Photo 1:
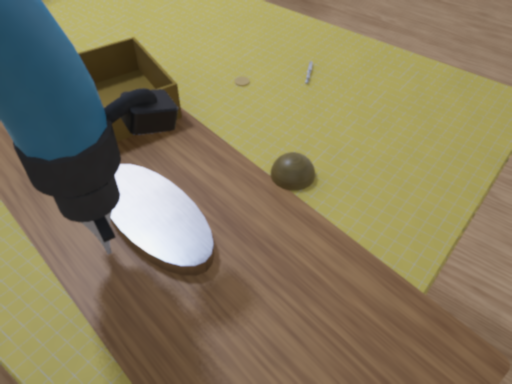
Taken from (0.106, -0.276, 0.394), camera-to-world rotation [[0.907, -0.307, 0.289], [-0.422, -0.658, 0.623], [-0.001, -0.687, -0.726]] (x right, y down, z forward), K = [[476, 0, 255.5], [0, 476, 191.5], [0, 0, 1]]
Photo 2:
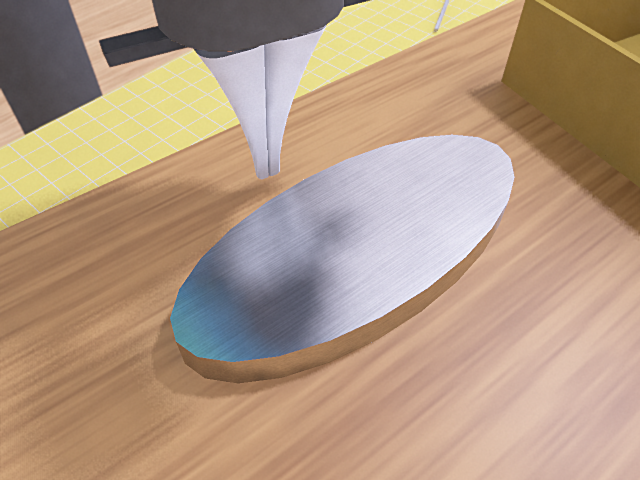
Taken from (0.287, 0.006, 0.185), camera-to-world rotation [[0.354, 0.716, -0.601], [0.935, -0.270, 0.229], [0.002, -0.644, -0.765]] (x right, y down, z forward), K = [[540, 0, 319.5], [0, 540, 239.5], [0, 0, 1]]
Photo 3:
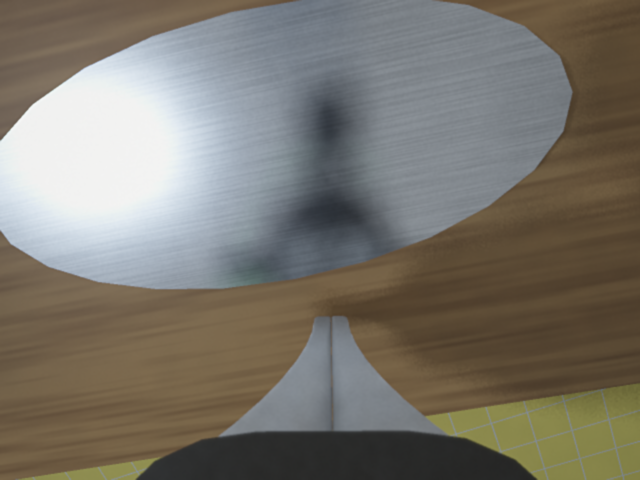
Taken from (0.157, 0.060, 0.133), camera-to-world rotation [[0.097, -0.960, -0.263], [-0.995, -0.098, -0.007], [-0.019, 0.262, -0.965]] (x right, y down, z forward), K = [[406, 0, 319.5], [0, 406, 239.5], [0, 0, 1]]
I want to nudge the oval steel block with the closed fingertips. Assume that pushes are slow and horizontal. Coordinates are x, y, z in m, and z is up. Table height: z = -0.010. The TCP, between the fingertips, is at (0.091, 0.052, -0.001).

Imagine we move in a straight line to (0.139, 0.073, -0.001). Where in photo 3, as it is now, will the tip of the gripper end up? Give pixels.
(285, 182)

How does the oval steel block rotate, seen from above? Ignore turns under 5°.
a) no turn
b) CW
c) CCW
a
